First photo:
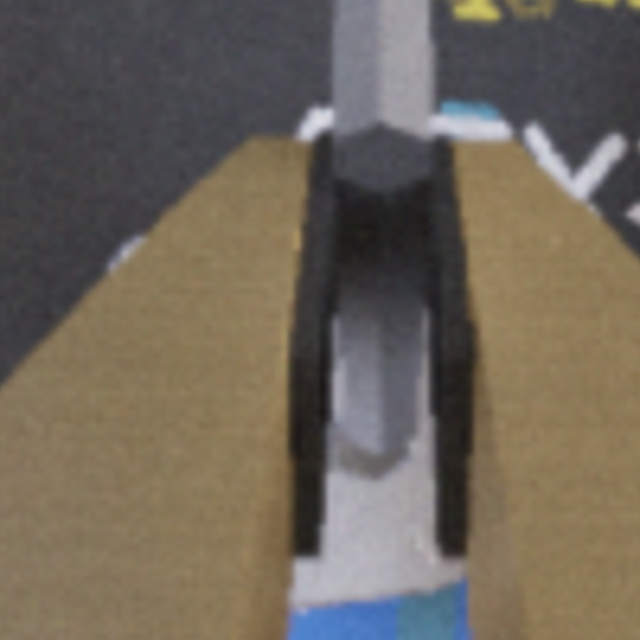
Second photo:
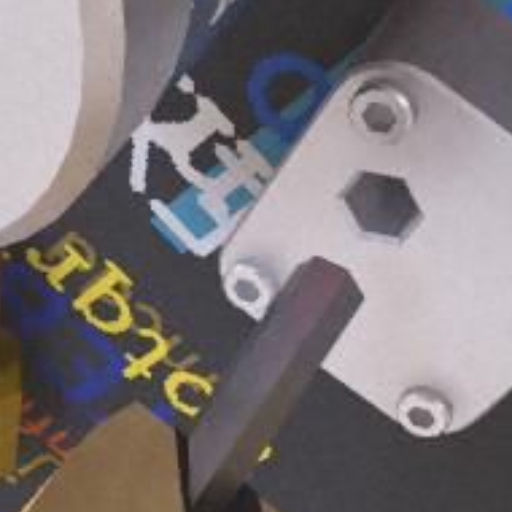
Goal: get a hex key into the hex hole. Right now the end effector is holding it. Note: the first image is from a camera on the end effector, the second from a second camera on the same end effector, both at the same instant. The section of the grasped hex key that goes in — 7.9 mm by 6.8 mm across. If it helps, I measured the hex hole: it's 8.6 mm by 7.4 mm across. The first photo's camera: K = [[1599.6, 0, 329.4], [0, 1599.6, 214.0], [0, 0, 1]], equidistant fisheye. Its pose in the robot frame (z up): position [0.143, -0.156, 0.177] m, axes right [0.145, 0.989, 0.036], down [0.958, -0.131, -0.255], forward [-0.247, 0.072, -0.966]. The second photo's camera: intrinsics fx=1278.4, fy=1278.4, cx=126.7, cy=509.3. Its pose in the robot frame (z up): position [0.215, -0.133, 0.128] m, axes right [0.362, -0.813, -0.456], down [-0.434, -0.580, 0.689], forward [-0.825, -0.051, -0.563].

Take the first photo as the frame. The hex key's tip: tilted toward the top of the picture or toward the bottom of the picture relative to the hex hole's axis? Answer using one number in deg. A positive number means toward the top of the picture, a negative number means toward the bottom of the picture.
-21
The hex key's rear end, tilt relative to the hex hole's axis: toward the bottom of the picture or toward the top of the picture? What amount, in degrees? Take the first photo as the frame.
up, 21°
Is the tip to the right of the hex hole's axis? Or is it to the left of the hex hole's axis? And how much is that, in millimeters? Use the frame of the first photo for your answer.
right, 0.2 mm
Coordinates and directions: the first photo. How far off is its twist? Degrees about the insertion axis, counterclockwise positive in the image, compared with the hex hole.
-10
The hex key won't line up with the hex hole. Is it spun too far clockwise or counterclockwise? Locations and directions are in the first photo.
It's spun 10° too far clockwise.
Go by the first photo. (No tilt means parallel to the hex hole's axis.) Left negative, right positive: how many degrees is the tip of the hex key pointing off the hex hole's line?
3°
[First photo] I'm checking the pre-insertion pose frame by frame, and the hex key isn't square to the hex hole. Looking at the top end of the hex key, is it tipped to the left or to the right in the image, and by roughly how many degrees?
To the left, about 3°
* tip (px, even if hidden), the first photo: (380, 420)
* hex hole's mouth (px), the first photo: (370, 438)
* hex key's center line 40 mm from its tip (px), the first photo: (381, 155)
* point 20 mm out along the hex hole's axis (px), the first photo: (384, 411)
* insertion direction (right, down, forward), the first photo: [-0.04, 0.25, 0.97]
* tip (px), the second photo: (333, 278)
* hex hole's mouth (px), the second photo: (378, 209)
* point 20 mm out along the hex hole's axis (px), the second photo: (308, 322)
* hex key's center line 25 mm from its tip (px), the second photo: (200, 474)
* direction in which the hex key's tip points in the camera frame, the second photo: [0.55, -0.80, 0.23]
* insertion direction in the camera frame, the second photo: [0.46, -0.69, 0.56]
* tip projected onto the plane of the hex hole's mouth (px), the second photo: (376, 209)
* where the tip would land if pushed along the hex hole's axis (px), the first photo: (372, 436)
